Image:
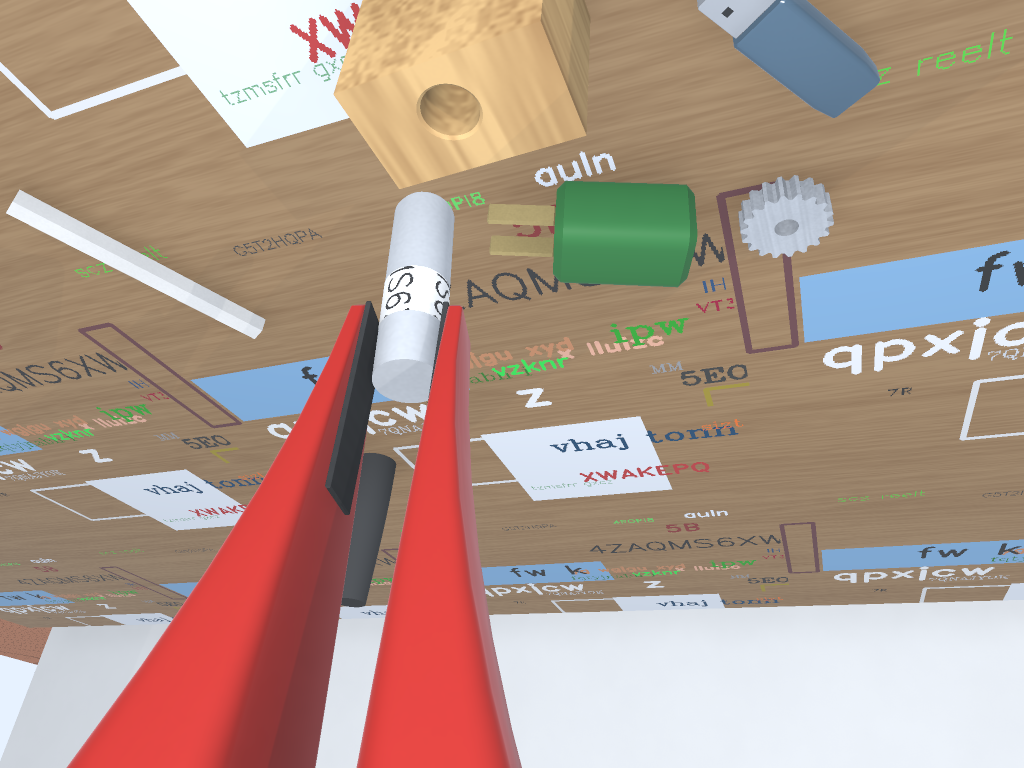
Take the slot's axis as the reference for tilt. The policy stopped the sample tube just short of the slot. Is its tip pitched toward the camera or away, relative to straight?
Its tip is pitched away from the camera.
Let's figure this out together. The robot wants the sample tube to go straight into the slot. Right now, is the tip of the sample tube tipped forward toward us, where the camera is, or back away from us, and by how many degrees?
Back away from us, 6.3 degrees.
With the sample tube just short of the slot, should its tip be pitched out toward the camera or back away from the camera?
Out toward the camera
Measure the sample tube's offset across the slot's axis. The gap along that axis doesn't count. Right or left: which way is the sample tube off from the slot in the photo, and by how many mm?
Left, 1 mm
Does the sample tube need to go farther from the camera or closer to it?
Farther from the camera, by 3 mm.
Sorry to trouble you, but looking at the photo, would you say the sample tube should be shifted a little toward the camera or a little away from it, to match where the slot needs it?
away
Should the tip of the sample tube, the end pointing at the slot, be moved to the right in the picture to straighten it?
Yes
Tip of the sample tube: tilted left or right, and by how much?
Left by 3.1°
